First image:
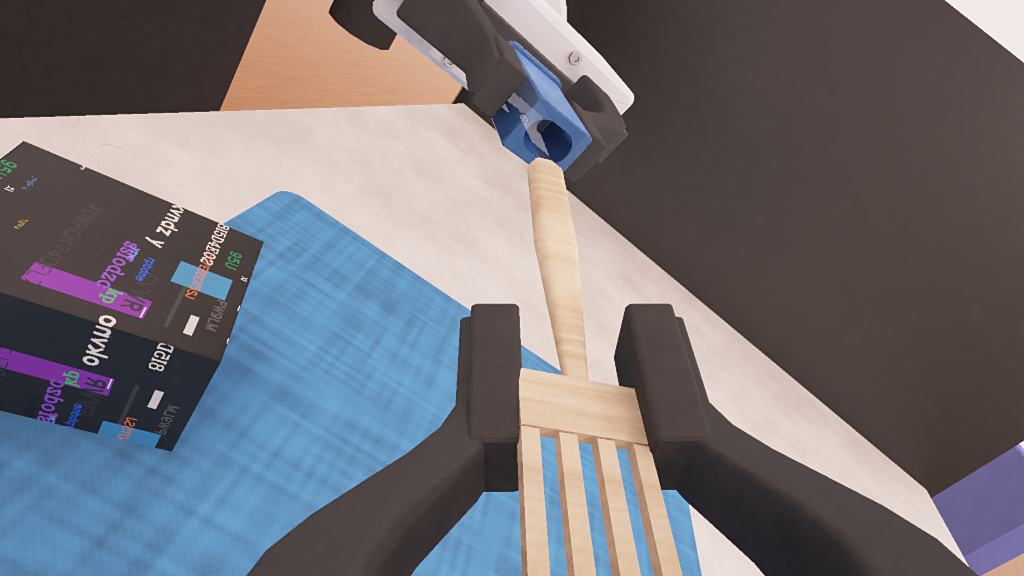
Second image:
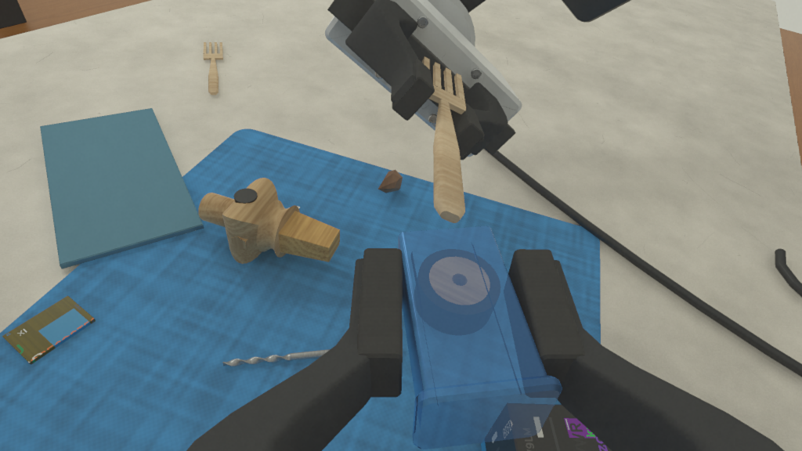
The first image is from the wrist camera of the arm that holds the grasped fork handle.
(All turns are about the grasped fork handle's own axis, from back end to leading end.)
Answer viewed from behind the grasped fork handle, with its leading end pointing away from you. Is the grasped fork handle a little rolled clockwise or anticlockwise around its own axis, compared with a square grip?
clockwise
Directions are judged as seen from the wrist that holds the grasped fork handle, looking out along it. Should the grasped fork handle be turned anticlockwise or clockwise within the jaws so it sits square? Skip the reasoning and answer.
anticlockwise
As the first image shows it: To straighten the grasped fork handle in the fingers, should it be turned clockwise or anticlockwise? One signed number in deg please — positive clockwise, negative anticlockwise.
-15
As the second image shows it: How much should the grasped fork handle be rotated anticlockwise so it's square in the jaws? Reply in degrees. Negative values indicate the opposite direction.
-15
